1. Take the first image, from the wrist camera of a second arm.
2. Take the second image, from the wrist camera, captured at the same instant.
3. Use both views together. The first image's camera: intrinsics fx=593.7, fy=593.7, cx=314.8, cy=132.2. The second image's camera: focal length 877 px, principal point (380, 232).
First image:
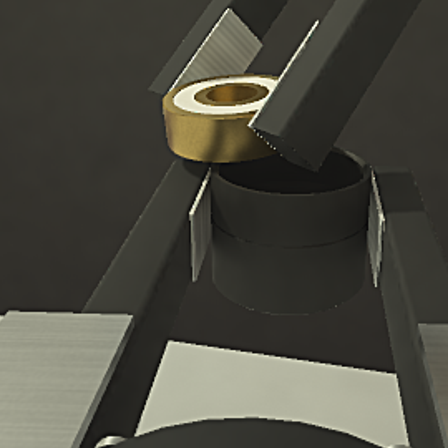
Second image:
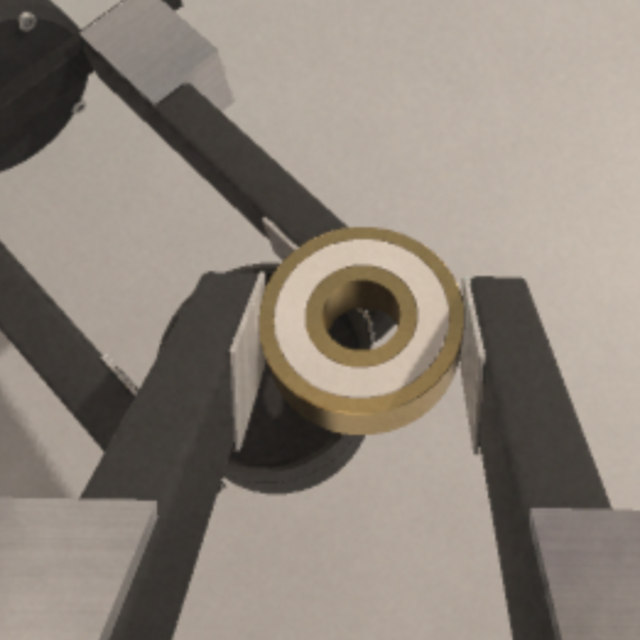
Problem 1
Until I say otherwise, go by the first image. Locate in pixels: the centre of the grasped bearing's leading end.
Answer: (235, 133)
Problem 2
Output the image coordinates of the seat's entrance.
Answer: (291, 164)
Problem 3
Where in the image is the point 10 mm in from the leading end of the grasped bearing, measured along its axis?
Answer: (233, 104)
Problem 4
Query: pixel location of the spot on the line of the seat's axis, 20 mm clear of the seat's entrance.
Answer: (293, 100)
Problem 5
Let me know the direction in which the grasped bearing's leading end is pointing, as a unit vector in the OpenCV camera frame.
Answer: [0.04, 0.92, 0.38]
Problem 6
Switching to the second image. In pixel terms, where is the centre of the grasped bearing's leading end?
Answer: (363, 340)
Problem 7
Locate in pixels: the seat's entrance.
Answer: (264, 363)
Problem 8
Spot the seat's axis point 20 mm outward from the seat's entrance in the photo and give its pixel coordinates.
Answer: (252, 337)
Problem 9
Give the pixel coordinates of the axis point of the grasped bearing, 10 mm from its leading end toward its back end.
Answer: (362, 321)
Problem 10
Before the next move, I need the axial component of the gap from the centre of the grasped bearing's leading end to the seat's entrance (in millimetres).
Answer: 5 mm
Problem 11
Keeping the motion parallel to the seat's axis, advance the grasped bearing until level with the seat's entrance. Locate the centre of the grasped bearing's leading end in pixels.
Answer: (364, 347)
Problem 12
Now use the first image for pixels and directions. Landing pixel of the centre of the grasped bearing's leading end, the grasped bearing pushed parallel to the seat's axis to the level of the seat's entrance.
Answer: (235, 149)
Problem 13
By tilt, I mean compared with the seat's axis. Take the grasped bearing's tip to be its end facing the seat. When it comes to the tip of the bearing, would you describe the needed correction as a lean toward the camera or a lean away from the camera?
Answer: Toward
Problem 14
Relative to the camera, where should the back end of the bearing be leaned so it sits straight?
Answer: Away from the camera
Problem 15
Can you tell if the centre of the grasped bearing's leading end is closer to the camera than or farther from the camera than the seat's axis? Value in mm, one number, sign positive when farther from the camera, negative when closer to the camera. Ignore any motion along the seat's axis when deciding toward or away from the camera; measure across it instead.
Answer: 14
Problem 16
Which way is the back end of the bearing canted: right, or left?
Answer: It's canted left.
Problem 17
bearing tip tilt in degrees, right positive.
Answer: 5
